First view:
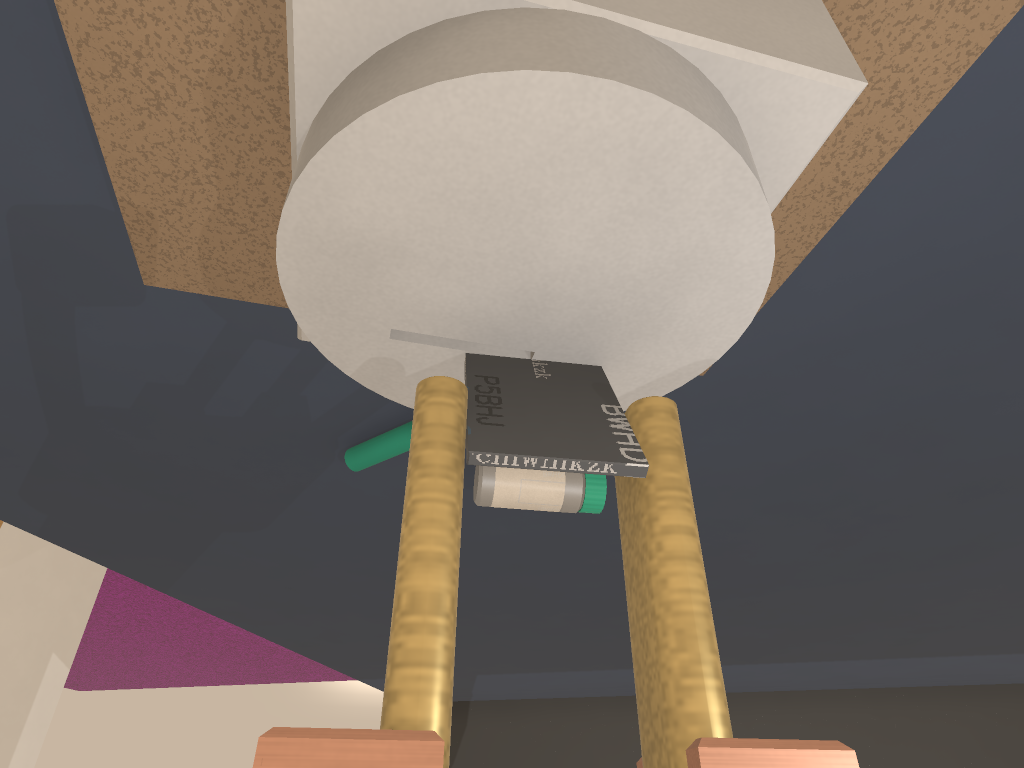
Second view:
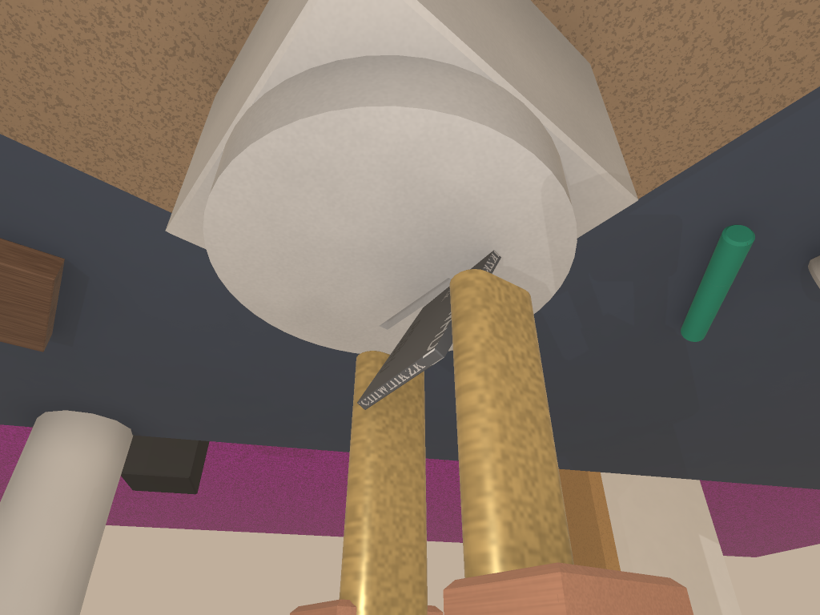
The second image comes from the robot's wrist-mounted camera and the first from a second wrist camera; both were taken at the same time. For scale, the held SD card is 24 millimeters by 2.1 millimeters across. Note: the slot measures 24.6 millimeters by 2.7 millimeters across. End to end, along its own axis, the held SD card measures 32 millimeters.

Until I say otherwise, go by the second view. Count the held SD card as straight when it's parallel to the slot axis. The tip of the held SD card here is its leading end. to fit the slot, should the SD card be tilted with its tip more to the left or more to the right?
left
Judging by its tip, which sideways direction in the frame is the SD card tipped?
Right
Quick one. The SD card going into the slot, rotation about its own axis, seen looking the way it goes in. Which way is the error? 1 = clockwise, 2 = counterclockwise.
2
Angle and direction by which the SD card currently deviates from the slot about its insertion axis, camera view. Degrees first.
5.4° counterclockwise
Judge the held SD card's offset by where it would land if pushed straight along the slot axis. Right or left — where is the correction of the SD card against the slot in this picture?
Left
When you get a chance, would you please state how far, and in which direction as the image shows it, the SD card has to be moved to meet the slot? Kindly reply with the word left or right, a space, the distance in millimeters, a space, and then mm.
left 9.8 mm
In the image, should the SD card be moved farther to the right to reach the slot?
No
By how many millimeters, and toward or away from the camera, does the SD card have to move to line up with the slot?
8.3 mm away from the camera.
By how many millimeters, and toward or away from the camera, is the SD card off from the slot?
8.3 mm toward the camera.
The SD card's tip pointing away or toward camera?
away
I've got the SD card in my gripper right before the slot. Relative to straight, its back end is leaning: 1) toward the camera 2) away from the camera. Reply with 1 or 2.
1
